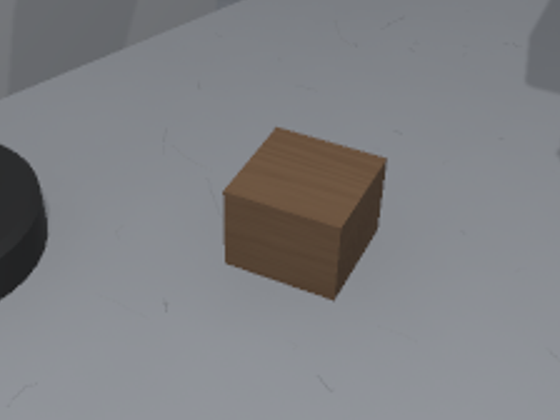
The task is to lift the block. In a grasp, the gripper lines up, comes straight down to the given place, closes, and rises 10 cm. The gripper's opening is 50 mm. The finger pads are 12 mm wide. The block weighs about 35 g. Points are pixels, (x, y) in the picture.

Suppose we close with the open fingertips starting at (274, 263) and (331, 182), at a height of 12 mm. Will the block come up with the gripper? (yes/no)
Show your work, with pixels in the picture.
Way in: clear.
The fingers overlap it by 21 mm from their tips.
Width at the pads: 41 mm
Once gripped, the pads press on it head-on.
Weight: about 35 g
Center of mass: (304, 211), 0 mm horizontally from the middle of where it's gripped
The pads can hold that.
Answer: yes
